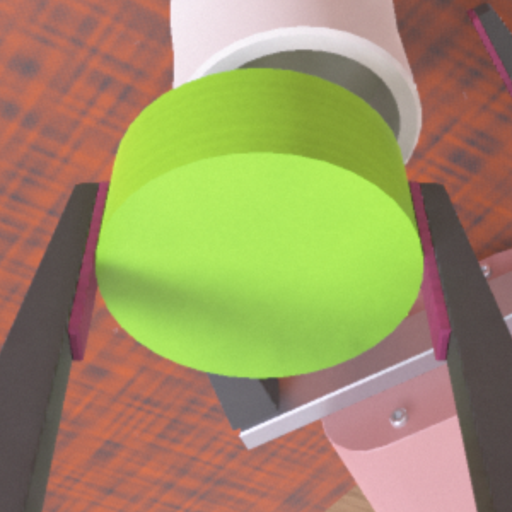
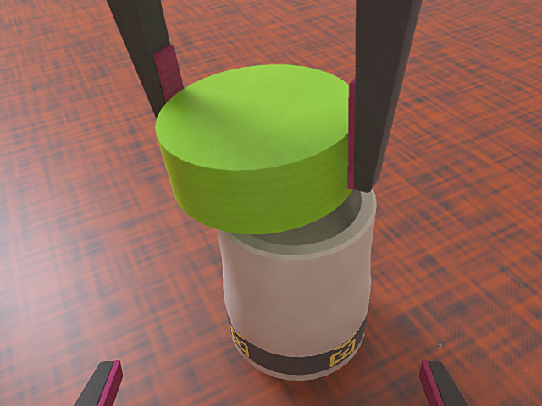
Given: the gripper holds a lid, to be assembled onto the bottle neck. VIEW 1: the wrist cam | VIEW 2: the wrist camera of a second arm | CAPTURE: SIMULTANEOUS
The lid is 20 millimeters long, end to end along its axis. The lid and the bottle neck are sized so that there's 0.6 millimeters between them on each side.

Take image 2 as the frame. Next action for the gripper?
Swing the lid's tail end 3° right, pivoting on its leading end. Move the lid 8 mm right and 1 mm toward the camera. Then guide it straight on.
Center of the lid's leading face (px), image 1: (259, 182)
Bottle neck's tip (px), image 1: (297, 133)
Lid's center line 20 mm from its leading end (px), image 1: (259, 273)
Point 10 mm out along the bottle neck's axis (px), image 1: (302, 170)
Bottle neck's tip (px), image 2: (294, 196)
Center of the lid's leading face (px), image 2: (264, 170)
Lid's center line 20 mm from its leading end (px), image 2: (256, 110)
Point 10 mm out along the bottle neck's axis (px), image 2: (293, 170)
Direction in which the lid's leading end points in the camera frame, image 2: [0.10, 0.76, 0.65]
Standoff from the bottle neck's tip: 10 mm
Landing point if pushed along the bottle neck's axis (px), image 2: (266, 195)
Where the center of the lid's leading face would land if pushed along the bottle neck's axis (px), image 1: (256, 145)
